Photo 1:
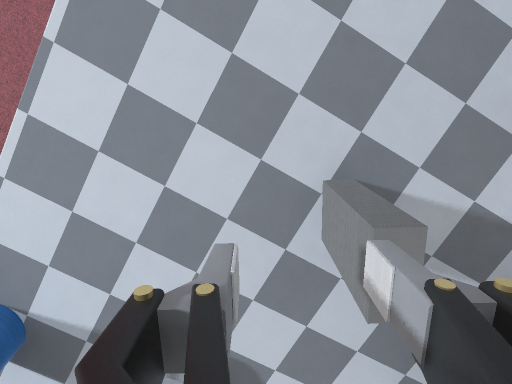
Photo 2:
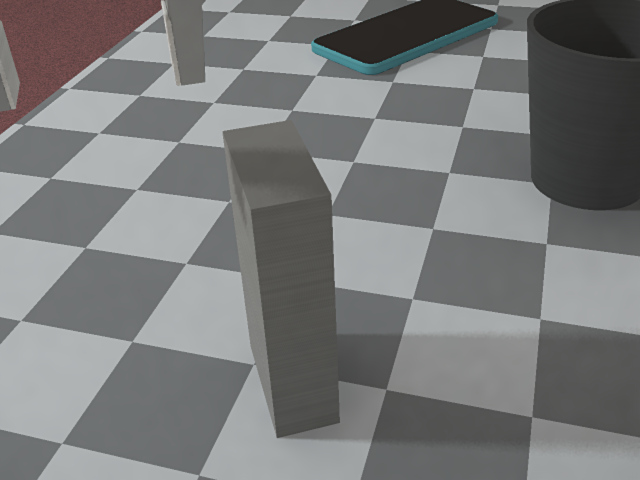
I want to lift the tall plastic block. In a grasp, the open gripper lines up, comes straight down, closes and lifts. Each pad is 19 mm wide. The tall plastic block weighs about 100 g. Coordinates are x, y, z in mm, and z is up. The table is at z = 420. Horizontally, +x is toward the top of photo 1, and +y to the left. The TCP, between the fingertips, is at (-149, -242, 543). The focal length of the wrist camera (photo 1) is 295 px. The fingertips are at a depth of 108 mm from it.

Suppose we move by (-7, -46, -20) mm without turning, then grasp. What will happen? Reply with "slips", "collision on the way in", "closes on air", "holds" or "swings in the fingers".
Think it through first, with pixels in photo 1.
Open fingertips: (346, 256) and (451, 254)
Their height above the table: 103 mm
Way in: clear.
Between the pads: nothing. They close 3 mm short of it.
Answer: closes on air

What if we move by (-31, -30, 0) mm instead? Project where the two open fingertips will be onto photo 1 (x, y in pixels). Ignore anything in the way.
(317, 338) and (433, 335)

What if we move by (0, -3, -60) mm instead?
(248, 213) and (330, 211)
